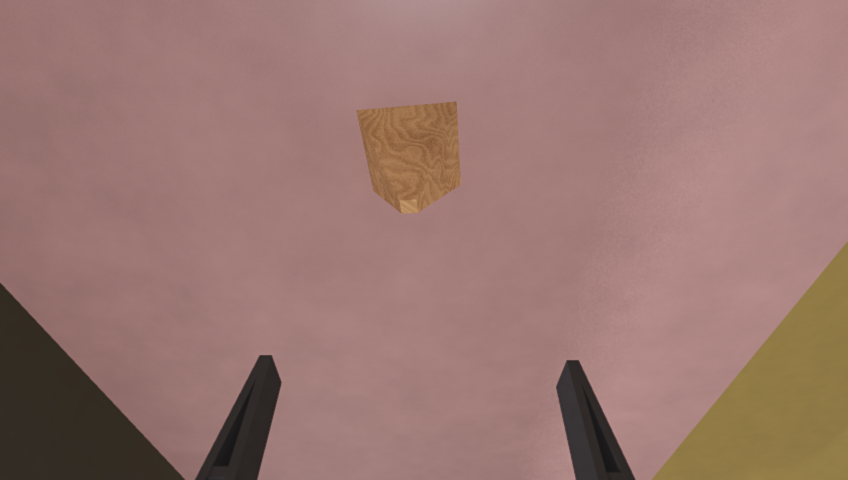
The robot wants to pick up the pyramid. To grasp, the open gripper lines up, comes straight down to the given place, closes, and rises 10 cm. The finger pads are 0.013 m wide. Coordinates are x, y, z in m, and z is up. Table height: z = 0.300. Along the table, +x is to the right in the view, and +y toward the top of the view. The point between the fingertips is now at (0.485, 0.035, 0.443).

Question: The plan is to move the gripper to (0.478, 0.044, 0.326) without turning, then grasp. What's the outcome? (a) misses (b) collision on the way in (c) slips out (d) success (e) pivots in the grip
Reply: a
